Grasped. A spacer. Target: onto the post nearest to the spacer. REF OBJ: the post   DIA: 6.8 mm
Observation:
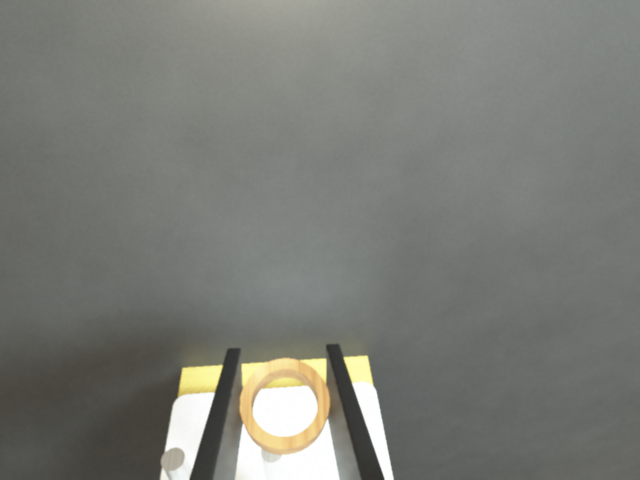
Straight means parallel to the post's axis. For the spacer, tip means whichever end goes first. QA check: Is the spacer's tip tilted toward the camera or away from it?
The tip is tilted 11° away from the camera.

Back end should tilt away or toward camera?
away

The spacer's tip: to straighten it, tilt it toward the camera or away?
Toward, by 11°.

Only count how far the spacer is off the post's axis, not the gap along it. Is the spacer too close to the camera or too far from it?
Too far

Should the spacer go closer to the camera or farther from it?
Closer

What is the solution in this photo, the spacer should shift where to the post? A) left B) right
A

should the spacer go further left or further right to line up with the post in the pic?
further left

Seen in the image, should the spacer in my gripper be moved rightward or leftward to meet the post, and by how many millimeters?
Leftward, 5.1 mm
